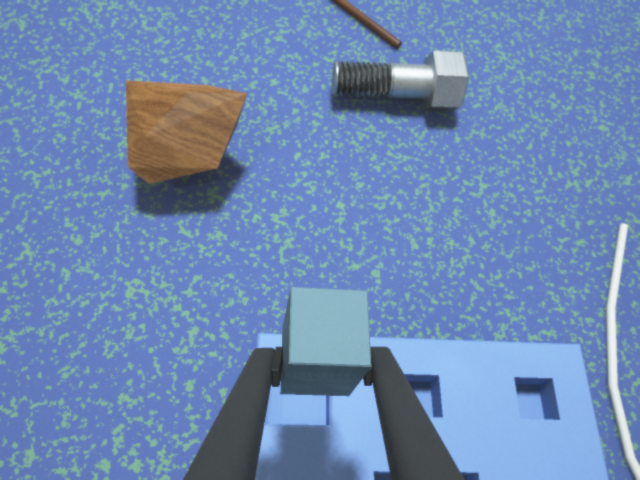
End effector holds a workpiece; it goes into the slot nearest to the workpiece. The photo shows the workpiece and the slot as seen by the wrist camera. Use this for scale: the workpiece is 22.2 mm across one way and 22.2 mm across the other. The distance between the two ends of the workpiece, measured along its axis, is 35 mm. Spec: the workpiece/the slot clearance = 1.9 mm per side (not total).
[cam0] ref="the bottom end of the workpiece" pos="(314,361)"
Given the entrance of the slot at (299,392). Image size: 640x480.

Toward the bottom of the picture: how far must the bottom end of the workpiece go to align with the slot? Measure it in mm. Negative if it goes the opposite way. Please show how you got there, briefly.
Leading end at (314,361), slot at (299,392)
Gap along the axis ≈ 60.4 mm
Pushed straight in, it lands at (301,396)
Its miss has a component of 4.1 px toward the bottom of the picture
Scale that way ≈ 2.38 px/mm
Offset = 4.1 / 2.38 = 1.7 mm
Answer: -1.7
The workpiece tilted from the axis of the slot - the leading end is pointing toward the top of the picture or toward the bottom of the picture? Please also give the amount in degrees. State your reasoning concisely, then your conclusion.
Leading end at (314,361)
30 mm back along its center line: (327,331)
If it were straight, that would be at (325,335)
The difference has a component of 4.1 px toward the top of the picture
At about 3.44 px/mm, that's 4.1 / 3.44 = 1.2 mm
Its upper end leans asin(1.2 / 30) = 2° that way, so its leading end points toward the bottom of the picture
Answer: Down, 2 deg
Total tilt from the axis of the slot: 3 deg
